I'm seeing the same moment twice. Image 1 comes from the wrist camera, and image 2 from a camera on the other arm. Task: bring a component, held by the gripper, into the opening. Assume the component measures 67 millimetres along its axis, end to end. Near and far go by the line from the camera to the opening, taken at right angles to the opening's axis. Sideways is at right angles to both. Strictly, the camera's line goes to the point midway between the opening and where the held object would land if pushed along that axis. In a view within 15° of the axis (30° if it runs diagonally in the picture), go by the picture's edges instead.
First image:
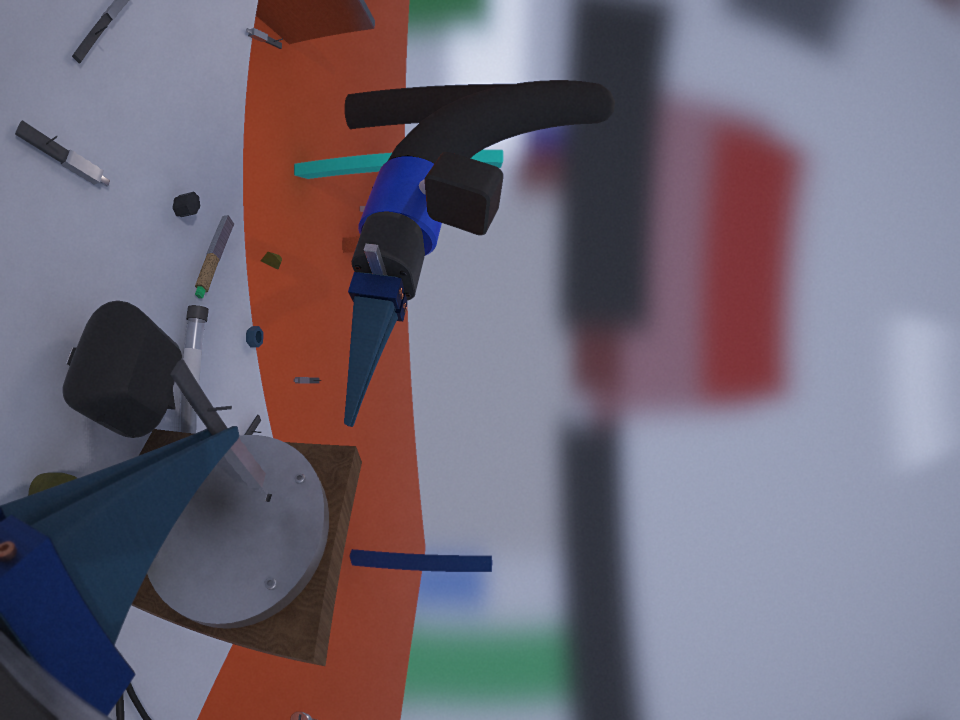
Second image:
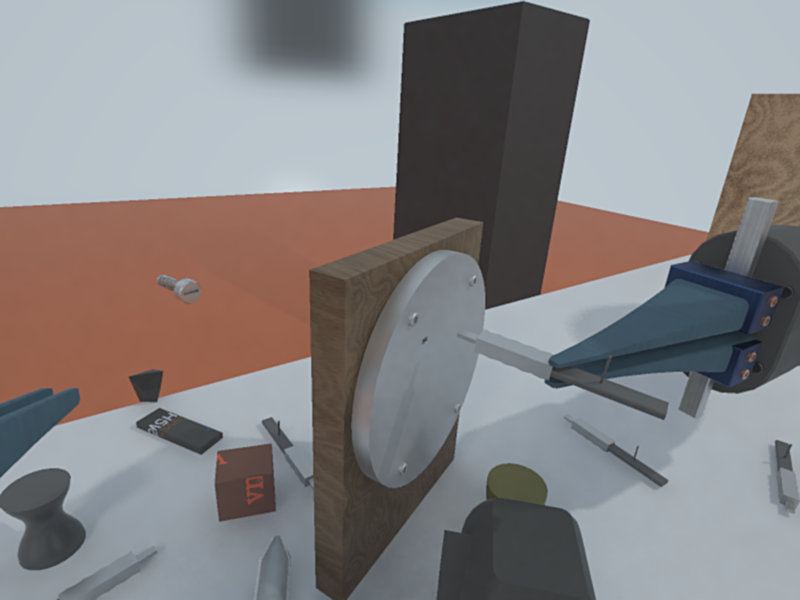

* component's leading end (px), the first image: (266, 491)
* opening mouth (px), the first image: (268, 497)
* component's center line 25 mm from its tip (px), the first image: (236, 454)
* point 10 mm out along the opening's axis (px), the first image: (259, 485)
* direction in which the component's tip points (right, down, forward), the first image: [0.08, 0.76, 0.65]
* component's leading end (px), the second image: (459, 332)
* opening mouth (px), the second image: (424, 340)
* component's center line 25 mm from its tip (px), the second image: (526, 358)
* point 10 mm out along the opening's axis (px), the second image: (449, 348)
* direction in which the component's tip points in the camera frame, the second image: [-0.84, -0.31, 0.44]
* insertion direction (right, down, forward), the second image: [-0.85, -0.24, 0.47]
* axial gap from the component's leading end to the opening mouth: 11.6 mm
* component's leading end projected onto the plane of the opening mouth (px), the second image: (430, 324)
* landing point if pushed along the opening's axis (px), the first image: (277, 505)
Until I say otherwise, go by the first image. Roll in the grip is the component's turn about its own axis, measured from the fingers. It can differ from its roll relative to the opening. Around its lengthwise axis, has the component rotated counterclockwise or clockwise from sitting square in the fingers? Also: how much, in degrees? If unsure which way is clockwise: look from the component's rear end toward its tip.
Hard to tell from this view: somewhere between 2° clockwise and 28° counterclockwise. A closer look or another angle would help.
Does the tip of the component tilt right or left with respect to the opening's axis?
right
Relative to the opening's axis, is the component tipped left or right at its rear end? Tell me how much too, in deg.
3° left
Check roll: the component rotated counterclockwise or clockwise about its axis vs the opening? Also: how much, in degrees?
Unclear from this view: probably between 6° clockwise and 24° counterclockwise. I'd look again from closer, or from another side.
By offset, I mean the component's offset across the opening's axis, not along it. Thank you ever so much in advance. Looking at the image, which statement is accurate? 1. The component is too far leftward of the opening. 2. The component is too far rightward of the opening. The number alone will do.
2
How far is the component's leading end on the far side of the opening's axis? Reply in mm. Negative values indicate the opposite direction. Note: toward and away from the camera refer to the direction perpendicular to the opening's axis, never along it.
-6.3
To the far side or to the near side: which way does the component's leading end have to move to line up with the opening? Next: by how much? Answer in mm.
6.3 mm to the far side
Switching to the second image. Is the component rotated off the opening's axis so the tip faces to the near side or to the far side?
near side
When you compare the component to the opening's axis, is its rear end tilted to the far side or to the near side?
far side
